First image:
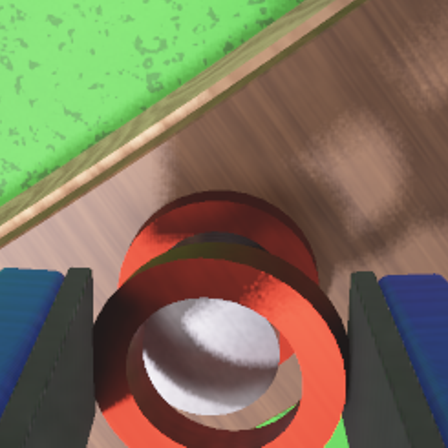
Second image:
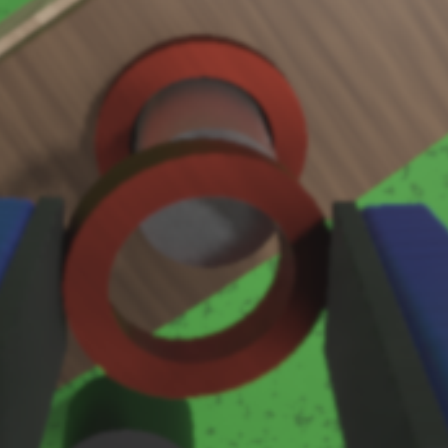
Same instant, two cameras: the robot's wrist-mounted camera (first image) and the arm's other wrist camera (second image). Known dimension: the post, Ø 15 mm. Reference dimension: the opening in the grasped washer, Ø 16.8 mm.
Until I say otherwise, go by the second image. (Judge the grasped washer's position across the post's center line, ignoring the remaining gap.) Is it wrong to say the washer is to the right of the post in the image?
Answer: Yes
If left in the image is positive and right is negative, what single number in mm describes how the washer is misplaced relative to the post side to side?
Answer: +2.6 mm
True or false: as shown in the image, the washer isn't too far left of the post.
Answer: False
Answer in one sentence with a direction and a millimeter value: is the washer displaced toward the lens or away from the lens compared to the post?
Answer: It is displaced 3.0 mm away from the lens.
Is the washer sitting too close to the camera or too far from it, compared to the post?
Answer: Too far
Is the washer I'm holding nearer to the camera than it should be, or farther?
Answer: It's farther than it should be.
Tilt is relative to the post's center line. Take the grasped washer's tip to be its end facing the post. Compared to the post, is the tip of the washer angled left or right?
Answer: Left.
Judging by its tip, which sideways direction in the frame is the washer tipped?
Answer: Left
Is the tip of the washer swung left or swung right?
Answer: It's swung left.
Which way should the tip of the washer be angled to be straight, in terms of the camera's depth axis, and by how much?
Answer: Away from the camera, 2°
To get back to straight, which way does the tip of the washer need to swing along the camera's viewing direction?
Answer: Away from the camera
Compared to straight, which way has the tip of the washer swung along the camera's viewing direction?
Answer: Toward the camera
